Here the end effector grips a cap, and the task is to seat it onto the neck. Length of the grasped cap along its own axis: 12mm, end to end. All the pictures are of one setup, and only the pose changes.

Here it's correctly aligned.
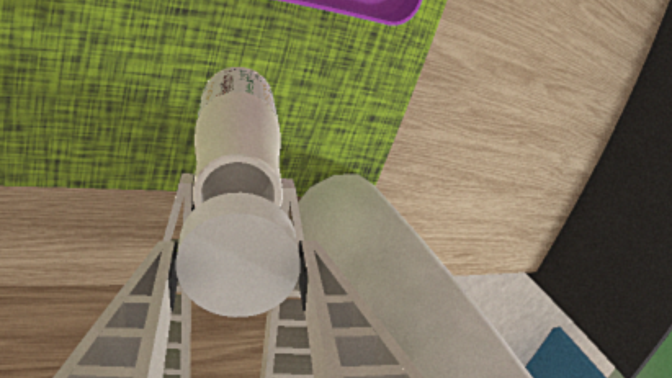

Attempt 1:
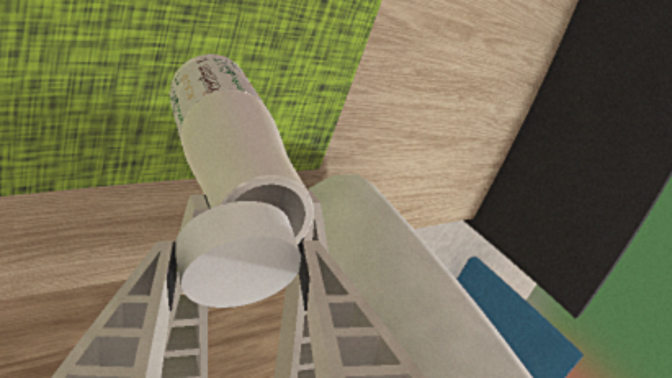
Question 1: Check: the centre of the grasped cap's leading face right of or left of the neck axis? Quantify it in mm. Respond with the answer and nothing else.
10.4 mm left
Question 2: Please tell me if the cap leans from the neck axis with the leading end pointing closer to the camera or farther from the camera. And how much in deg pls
17 deg closer
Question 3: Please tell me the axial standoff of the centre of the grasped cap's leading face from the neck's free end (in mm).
7.0
